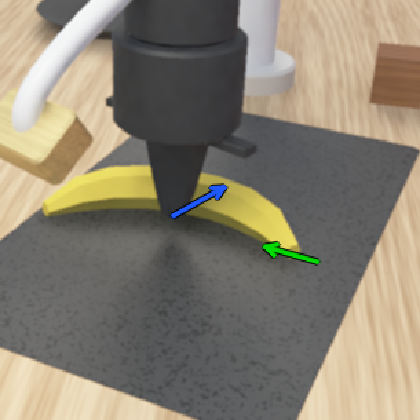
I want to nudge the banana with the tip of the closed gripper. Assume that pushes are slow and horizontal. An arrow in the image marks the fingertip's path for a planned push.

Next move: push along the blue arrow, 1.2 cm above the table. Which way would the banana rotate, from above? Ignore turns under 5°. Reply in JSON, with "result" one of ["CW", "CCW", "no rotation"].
{"result": "CCW"}

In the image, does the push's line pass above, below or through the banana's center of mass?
Below it

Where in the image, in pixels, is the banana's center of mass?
(176, 198)

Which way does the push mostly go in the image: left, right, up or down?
right

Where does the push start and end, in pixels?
From (173, 215) to (223, 187)
